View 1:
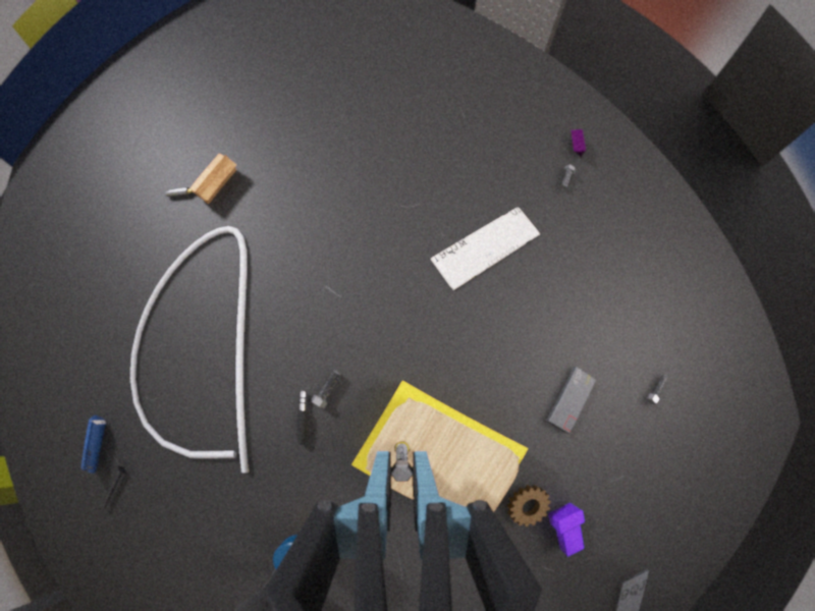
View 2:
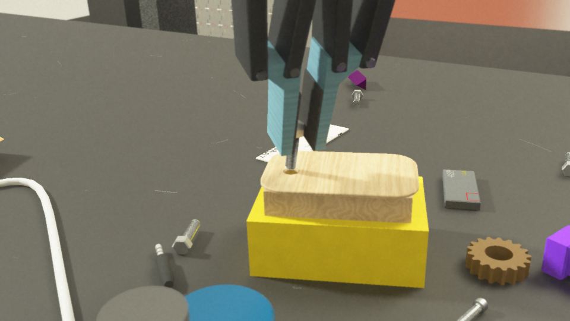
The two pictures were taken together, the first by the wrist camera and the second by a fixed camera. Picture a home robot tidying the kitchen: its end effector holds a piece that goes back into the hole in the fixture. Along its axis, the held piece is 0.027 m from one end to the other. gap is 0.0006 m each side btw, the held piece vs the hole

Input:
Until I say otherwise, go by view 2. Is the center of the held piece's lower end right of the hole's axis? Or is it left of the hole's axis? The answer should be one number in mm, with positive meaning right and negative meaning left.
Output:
-0.4

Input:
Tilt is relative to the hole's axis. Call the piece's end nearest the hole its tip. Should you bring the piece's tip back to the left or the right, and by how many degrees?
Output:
The right, 7°

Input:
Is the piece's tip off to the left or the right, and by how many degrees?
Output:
The left, 7°

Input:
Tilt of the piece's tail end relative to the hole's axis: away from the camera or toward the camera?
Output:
toward

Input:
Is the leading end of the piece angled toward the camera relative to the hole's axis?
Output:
no

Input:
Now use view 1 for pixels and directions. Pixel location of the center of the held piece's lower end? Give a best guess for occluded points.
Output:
(401,447)

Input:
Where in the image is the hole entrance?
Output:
(402,448)

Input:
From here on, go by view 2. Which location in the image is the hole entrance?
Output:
(291,171)

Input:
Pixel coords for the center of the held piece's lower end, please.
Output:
(290,166)

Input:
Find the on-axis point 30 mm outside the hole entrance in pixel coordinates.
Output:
(289,117)

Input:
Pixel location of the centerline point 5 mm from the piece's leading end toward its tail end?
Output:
(291,159)

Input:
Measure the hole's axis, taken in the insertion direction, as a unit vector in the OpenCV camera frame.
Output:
[0.03, 0.91, 0.41]

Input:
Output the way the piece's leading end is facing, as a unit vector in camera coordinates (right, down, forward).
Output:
[-0.09, 0.78, 0.62]

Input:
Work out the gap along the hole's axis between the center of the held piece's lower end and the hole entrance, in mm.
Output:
2.3 mm

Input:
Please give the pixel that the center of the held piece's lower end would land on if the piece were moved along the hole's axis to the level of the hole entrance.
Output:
(290,170)

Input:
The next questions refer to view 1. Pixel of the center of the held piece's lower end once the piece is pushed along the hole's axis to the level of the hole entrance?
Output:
(401,447)
